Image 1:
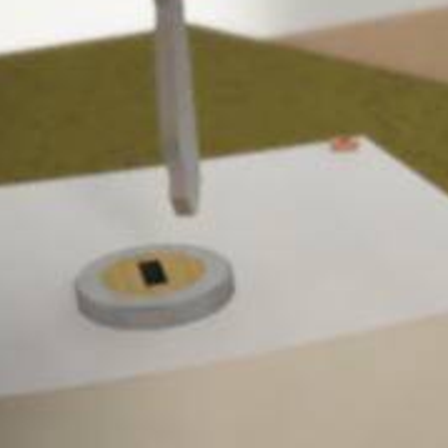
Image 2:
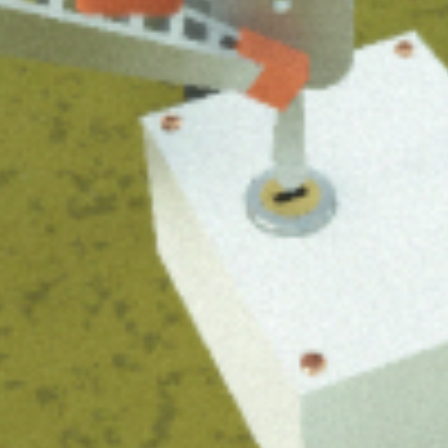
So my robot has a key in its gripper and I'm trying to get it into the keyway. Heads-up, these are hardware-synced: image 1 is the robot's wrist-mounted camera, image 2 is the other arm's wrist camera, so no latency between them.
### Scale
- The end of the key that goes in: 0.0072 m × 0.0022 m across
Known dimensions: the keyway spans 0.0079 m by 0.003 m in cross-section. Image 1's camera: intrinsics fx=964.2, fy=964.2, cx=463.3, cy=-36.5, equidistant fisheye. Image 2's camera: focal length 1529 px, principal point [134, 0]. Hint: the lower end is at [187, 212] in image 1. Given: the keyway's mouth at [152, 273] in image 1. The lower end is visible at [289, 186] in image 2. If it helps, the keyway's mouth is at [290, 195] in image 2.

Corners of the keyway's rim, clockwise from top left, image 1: [136, 262], [159, 259], [169, 283], [145, 287]
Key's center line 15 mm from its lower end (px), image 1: [174, 92]
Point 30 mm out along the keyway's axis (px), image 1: [123, 34]
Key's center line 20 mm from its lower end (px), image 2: [286, 115]
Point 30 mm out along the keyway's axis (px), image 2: [285, 90]
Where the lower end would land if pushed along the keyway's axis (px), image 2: [290, 213]
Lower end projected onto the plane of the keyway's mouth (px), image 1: [195, 273]

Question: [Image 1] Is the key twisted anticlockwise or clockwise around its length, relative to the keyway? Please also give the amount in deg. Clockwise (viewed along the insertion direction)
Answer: Clockwise, 26°

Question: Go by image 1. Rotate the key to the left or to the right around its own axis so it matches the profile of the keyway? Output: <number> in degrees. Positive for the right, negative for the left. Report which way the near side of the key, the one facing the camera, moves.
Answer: 26

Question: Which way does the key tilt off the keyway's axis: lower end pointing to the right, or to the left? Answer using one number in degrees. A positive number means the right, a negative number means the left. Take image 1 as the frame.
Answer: 0

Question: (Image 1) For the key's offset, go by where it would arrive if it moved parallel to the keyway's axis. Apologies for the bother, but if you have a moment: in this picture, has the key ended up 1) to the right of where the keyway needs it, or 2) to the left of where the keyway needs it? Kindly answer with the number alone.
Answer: 1

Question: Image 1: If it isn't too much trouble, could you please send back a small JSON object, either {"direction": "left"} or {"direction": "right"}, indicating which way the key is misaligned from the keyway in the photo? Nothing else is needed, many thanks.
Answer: {"direction": "right"}
